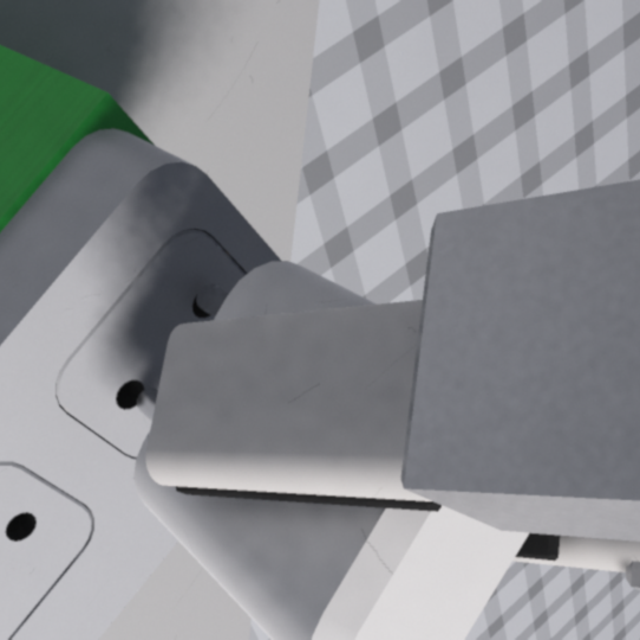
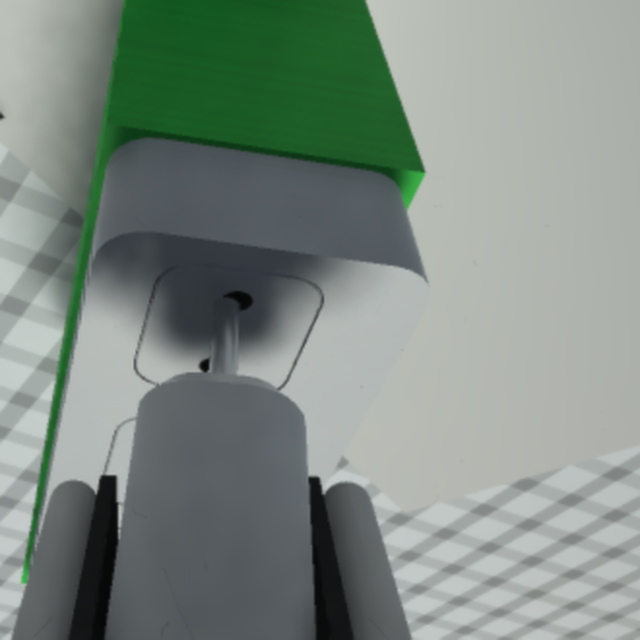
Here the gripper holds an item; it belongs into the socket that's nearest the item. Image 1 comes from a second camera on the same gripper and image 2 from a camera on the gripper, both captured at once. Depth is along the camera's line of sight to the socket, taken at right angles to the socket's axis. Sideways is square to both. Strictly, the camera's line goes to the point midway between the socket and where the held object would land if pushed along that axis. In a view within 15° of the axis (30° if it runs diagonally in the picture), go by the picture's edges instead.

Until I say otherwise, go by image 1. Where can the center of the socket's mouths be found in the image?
[168, 348]
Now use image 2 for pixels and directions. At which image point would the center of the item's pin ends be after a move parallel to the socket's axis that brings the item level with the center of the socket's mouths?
[226, 331]
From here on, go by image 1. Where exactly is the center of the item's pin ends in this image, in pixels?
[176, 347]
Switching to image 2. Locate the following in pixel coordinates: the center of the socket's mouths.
[224, 334]
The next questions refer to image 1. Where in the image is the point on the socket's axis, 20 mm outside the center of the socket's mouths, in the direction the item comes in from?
[241, 405]
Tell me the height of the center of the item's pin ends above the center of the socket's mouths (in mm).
1 mm
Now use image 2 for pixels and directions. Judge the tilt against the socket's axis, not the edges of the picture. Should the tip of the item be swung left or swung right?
It should be swung left.
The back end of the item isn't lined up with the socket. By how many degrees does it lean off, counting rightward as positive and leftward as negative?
-4°
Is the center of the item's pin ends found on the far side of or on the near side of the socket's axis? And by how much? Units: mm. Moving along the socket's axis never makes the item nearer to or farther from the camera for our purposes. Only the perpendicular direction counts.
Near side, 1 mm
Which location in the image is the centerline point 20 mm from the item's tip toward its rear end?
[220, 467]
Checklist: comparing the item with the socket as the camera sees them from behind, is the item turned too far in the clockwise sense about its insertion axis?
No
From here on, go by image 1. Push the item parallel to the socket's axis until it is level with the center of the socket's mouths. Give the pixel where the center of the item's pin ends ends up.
[172, 344]
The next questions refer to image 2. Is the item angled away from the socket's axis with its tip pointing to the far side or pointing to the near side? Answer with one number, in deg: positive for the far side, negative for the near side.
1
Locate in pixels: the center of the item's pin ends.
[226, 339]
